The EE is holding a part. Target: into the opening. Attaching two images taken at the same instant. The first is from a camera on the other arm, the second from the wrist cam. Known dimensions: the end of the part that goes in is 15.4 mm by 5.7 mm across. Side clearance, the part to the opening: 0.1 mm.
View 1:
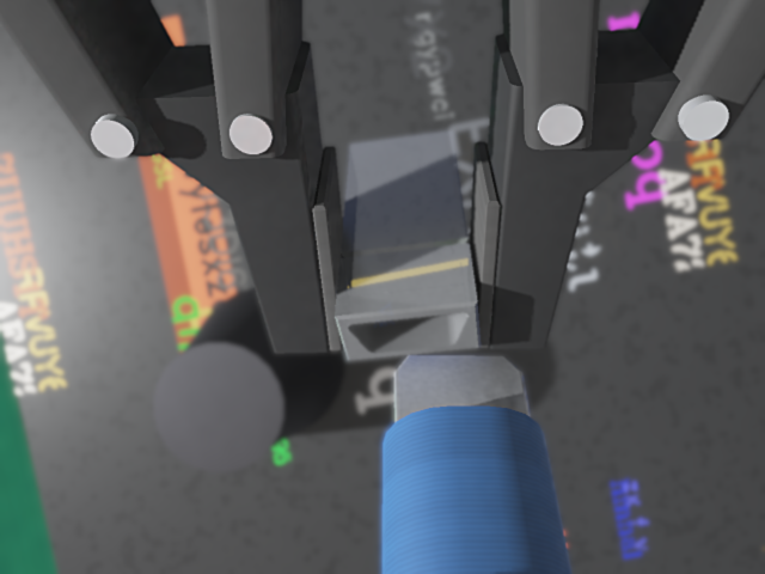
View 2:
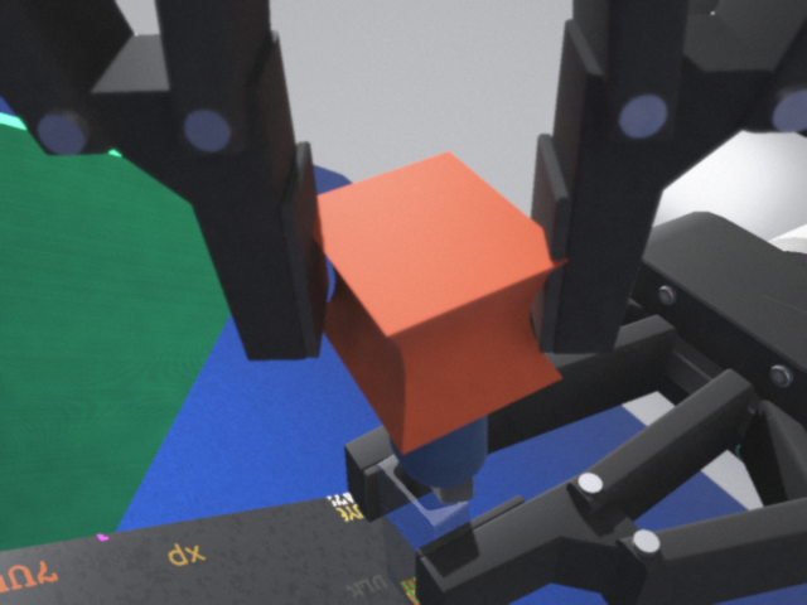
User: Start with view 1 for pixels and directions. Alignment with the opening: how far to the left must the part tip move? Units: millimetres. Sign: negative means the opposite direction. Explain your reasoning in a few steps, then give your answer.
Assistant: Tip at [455, 366], opening at [409, 334]
Gap along the axis ≈ 6.7 mm
Pushed straight in, it lands at [451, 328]
Its miss has a component of 42.3 px to the right
Scale that way ≈ 7.6 px/mm
Offset = 42.3 / 7.6 = 5.6 mm
Final answer: +5.6
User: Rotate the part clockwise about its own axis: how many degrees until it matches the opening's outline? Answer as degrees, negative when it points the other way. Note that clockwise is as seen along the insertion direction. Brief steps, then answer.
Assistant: Across its tip, its midline runs from [406, 366] to [503, 367]
Matched to the opening, that would run from [407, 371] to [503, 362]
So it's rolled about 9° clockwise
Final answer: -9
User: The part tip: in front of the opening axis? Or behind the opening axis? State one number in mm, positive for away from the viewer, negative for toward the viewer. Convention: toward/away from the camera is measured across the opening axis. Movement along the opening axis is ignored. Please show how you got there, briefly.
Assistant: View 1: tip at [455, 366], opening at [409, 334]
View 2: tip at [440, 480], opening at [421, 483]
Let g be the gap along the axis, d the offset away from view 1's camera, and s the offset to the right in view 1
s ≈ 5.6 mm
In view 1 it looks 4.2 mm out along the axis: 0.72 g + 0.69 d - 0.03 s = 4.2
In view 2 it looks 0.3 mm out along the axis: 0.58 g - 0.44 d - 0.69 s = 0.3
Solving: g = 6.7 mm, d = -0.6 mm
Final answer: -0.6
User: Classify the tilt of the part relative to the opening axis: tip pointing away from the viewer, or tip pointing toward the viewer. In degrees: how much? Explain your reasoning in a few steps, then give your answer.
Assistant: If it were straight, the part would be seen about 49° from end-on
It's seen about 52° from end-on
Its rear end leans 52 - 49 = 3° away from the viewer, so its tip points toward the viewer
Final answer: toward, 3°
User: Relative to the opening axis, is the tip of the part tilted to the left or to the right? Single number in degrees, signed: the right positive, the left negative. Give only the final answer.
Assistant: 0
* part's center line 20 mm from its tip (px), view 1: [470, 520]
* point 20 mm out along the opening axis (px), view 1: [413, 465]
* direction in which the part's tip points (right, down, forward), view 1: [0.00, -0.70, 0.72]
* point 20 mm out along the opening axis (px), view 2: [418, 416]
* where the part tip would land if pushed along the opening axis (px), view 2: [440, 501]
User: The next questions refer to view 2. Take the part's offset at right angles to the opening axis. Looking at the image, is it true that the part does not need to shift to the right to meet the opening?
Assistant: Yes
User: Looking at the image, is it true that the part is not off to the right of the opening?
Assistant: No
